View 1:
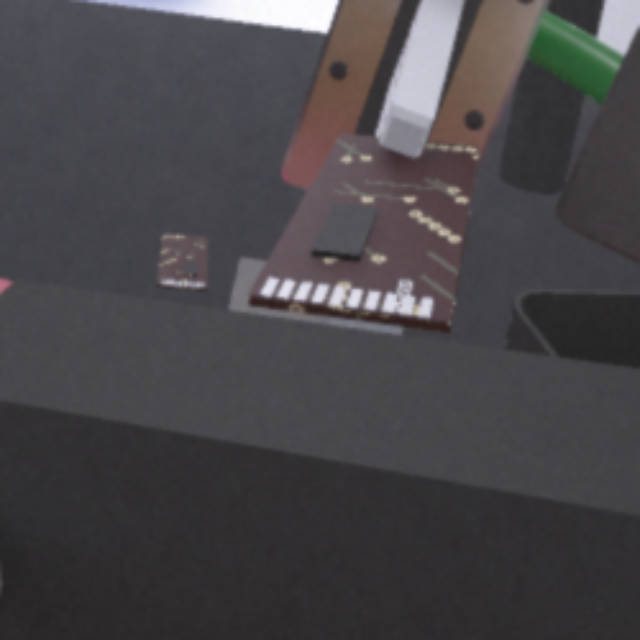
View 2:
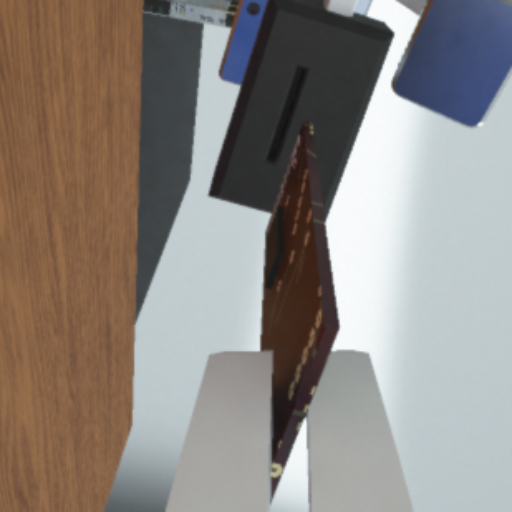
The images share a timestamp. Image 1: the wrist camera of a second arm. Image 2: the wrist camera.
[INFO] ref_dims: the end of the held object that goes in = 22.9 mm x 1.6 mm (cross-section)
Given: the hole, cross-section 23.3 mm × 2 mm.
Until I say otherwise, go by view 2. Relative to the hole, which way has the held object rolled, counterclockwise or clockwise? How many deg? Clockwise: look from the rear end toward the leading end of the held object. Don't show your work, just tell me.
0 degrees
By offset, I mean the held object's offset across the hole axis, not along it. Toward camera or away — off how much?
3.0 mm away from the camera.
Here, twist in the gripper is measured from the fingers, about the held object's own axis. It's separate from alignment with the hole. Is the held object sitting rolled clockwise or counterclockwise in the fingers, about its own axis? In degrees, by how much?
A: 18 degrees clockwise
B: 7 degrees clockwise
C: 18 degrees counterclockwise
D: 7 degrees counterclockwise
A
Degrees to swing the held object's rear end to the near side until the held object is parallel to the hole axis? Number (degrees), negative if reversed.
0
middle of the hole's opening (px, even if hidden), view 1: x=317, y=488
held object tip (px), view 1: x=346, y=314
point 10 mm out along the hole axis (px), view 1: x=342, y=411
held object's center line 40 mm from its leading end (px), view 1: x=399, y=169
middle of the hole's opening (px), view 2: x=285, y=116
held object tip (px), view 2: x=288, y=178
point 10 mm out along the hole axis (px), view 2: x=286, y=133
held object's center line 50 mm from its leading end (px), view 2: x=294, y=417
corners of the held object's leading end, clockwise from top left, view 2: x=303, y=120, x=311, y=123, x=273, y=232, x=265, y=230
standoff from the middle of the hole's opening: 24.3 mm
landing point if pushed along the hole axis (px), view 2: x=286, y=128
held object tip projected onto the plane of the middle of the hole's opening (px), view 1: x=285, y=472
